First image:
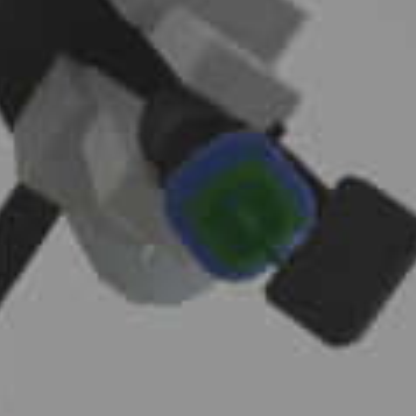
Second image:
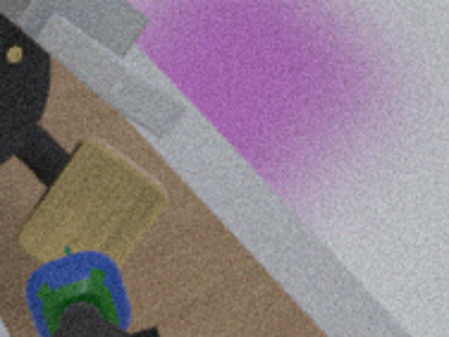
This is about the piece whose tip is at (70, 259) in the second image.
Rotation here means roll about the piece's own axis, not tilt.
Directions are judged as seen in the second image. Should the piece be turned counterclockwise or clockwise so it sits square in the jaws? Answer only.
clockwise

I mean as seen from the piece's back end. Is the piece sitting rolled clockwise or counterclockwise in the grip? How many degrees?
19 degrees counterclockwise

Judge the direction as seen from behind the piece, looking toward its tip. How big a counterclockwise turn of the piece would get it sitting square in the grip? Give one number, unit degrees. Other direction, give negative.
-19
